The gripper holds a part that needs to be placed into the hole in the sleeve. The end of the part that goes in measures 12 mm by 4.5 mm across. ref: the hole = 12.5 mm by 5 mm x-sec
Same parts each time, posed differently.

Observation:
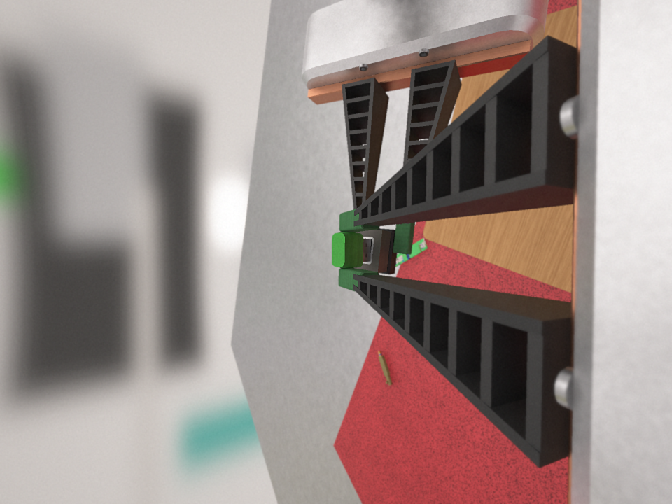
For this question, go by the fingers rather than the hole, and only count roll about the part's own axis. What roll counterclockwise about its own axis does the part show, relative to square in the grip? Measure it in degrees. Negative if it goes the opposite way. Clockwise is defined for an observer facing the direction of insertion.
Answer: 0.0
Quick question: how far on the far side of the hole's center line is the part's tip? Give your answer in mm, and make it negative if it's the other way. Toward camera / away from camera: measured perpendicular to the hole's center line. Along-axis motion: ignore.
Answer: 0
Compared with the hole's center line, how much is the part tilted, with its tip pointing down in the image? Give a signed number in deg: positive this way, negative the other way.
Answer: 0.0
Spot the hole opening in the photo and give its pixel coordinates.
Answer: (366, 250)
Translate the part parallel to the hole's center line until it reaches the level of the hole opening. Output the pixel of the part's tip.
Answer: (367, 250)
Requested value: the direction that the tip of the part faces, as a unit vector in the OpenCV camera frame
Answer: [0.52, 0.00, 0.86]

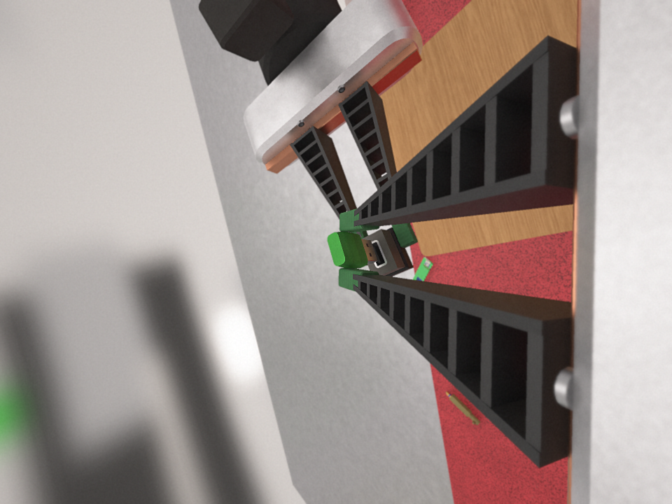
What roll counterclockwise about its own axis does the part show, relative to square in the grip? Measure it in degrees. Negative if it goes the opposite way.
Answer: 23.1
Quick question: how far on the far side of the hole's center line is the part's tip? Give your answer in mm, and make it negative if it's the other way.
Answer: 2
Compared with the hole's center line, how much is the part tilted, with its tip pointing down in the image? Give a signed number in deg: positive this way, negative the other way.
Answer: 2.6
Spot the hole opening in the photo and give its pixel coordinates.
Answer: (377, 253)
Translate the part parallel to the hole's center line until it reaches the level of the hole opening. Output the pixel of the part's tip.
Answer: (374, 252)
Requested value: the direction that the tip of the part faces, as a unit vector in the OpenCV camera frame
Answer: [0.62, 0.05, 0.79]

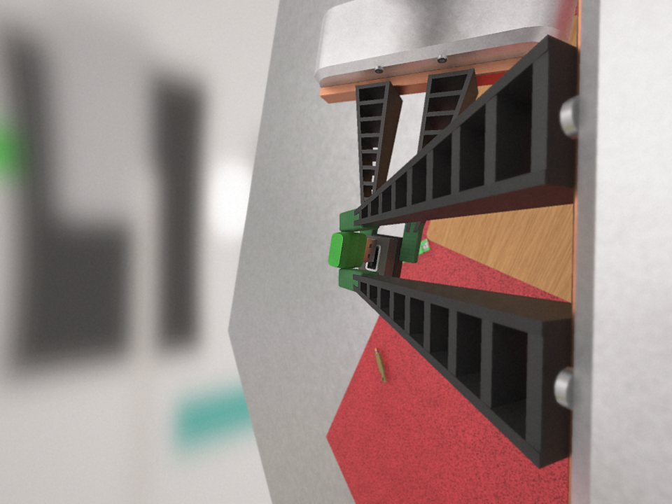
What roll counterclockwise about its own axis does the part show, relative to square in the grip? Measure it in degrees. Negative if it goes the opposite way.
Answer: -11.3
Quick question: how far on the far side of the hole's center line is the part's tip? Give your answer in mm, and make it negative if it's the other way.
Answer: 0
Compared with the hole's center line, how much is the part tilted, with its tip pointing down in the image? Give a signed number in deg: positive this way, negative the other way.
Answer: -0.3
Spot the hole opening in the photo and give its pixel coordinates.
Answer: (373, 257)
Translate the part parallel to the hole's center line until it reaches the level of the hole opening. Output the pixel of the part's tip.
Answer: (373, 250)
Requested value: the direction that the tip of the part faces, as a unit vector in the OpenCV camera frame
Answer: [0.64, -0.01, 0.77]

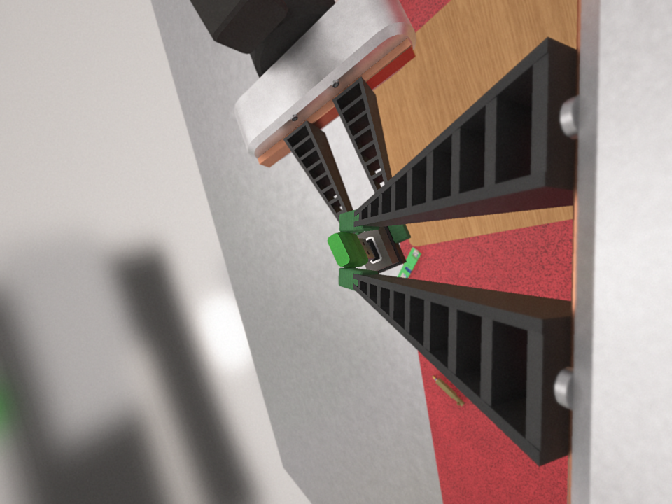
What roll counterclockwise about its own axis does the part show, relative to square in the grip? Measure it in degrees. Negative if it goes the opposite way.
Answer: 29.3
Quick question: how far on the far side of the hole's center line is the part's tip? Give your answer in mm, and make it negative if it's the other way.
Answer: 0
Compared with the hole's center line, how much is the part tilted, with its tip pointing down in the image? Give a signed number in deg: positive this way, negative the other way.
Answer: 2.5
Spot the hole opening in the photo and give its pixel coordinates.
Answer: (372, 250)
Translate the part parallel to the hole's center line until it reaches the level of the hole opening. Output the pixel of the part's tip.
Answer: (371, 249)
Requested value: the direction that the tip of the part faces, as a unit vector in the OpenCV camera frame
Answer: [0.52, 0.00, 0.86]

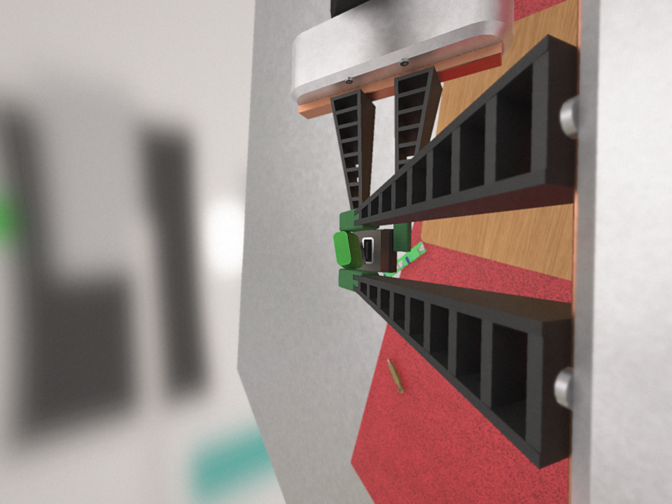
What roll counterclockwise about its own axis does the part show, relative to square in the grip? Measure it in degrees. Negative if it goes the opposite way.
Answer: 12.0
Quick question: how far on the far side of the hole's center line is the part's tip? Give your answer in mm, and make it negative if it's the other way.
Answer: 2
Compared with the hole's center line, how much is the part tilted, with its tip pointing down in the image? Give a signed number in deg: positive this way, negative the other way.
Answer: 5.1
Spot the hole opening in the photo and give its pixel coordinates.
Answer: (367, 250)
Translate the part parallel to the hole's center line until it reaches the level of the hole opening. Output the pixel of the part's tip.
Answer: (364, 253)
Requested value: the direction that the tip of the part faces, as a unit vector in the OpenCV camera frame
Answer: [0.35, 0.09, 0.93]

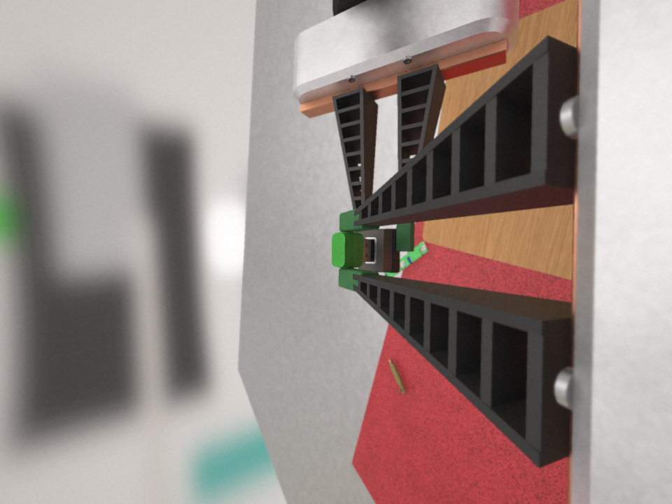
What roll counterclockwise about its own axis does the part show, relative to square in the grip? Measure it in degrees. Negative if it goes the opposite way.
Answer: 0.0
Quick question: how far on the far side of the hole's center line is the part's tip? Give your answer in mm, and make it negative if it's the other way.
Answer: 0
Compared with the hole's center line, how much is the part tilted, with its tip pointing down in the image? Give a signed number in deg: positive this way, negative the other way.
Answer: 0.0
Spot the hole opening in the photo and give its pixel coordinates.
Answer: (370, 250)
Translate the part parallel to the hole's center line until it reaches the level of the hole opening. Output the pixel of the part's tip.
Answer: (370, 250)
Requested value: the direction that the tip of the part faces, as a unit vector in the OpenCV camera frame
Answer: [0.52, 0.00, 0.86]

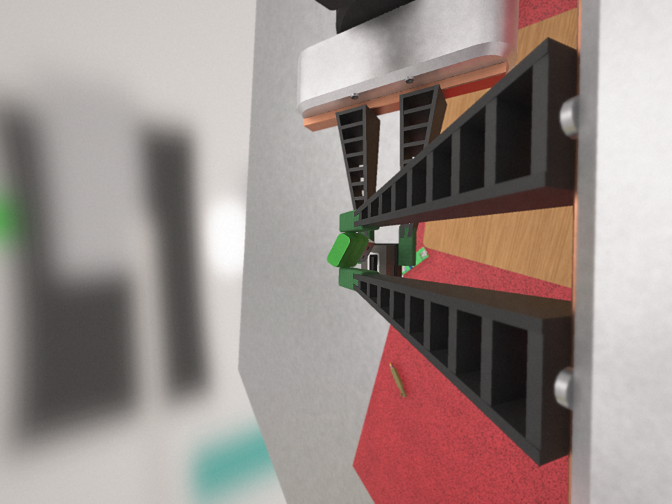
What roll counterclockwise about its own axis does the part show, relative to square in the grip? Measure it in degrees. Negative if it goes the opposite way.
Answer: -30.2
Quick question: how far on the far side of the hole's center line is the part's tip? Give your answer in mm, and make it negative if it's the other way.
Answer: -1
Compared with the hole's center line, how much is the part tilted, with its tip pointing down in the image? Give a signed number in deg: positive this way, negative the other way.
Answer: 0.0
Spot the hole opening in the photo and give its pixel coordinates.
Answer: (373, 265)
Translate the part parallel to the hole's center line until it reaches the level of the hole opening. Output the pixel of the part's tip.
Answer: (373, 250)
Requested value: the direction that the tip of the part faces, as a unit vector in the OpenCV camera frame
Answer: [0.52, 0.00, 0.86]

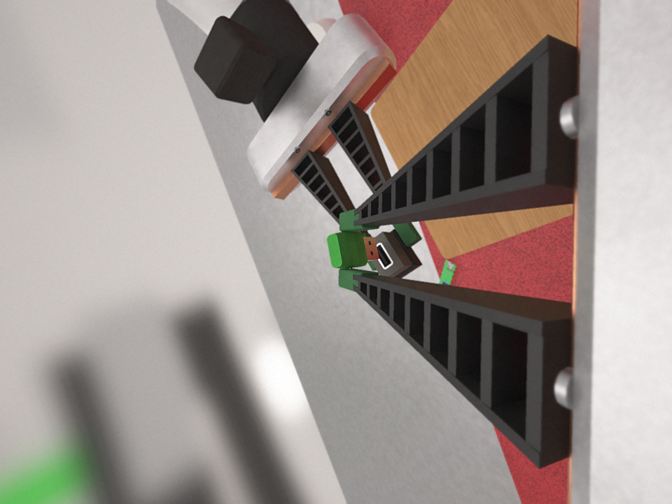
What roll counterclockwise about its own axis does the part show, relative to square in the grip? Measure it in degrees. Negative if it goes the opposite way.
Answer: 13.5
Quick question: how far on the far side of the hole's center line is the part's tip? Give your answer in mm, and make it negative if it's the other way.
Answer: -1
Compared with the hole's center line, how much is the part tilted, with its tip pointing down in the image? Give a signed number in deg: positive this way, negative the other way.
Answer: -1.0
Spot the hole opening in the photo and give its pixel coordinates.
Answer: (382, 255)
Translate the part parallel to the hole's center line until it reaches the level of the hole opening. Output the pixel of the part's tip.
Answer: (383, 248)
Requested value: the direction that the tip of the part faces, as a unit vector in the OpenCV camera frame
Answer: [0.68, -0.04, 0.73]
